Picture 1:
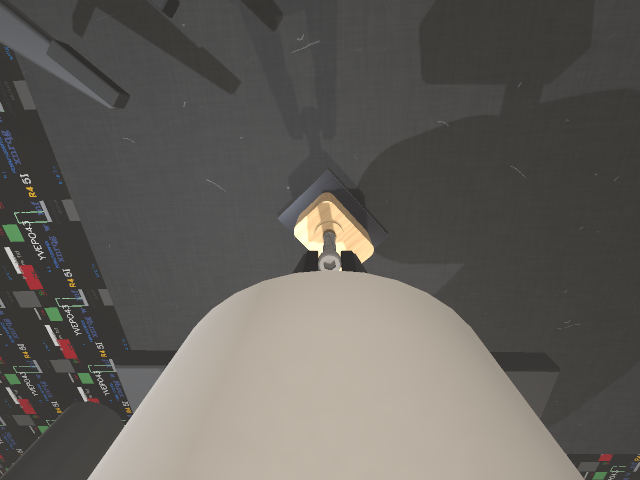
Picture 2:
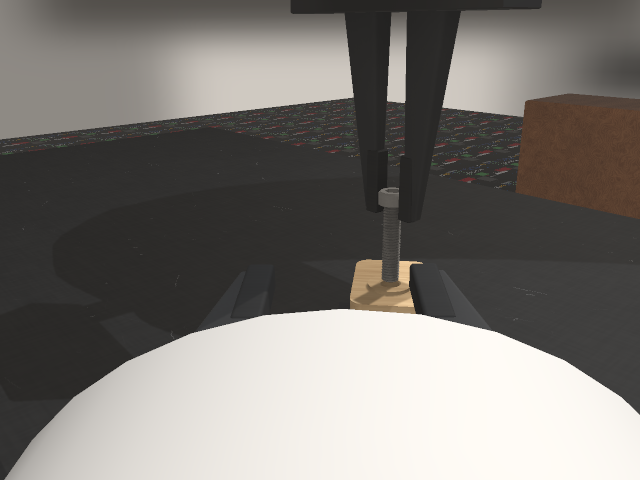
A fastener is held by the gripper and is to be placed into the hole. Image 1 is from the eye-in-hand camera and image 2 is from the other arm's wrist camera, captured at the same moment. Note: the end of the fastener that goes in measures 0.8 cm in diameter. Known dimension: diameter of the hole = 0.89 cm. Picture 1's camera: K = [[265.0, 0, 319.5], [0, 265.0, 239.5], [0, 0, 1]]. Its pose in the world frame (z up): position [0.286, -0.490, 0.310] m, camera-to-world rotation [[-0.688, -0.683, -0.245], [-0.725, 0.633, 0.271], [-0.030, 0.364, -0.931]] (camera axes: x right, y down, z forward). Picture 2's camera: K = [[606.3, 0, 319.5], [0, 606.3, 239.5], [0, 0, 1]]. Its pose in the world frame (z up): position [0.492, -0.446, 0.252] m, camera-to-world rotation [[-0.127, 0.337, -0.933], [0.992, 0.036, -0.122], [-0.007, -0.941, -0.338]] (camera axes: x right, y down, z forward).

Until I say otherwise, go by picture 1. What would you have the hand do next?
It's lined up and straight, so slide it straight in.
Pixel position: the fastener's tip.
(329, 237)
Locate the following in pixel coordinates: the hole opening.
(329, 235)
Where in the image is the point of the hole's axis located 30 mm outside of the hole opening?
(329, 254)
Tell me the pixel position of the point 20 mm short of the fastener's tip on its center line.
(329, 248)
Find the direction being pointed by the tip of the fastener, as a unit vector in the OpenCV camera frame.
[0.03, -0.36, 0.93]
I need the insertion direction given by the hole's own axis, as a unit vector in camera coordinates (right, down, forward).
[0.03, -0.36, 0.93]
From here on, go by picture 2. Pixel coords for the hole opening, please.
(389, 282)
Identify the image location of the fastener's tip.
(390, 279)
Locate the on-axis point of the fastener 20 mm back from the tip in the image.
(391, 237)
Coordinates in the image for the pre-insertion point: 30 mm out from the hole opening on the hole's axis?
(391, 219)
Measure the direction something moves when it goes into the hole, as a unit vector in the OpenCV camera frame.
[0.01, 0.94, 0.34]
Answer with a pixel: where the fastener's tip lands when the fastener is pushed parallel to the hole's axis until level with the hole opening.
(389, 282)
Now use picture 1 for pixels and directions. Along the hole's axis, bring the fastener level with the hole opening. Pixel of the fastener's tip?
(329, 236)
